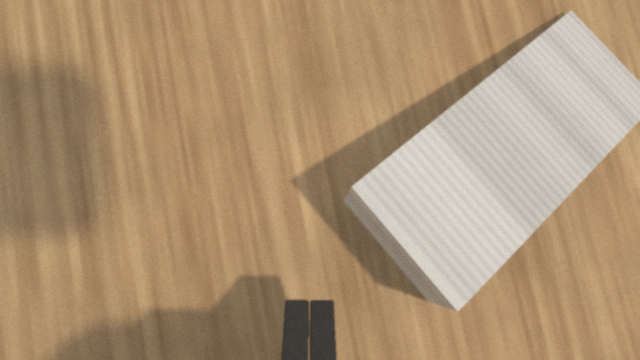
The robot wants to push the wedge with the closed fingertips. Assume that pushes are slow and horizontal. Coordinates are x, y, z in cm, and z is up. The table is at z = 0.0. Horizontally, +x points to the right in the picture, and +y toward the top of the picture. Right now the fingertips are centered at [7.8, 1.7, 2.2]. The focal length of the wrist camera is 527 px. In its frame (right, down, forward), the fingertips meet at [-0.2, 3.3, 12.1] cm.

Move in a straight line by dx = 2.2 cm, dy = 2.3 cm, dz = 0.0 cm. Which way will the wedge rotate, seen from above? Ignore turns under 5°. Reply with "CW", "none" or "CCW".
none

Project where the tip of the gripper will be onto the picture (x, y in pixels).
[402, 221]

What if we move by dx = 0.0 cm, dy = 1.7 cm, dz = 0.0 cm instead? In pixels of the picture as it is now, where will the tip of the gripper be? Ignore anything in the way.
[309, 249]

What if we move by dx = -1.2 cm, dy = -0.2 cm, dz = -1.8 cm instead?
[264, 323]
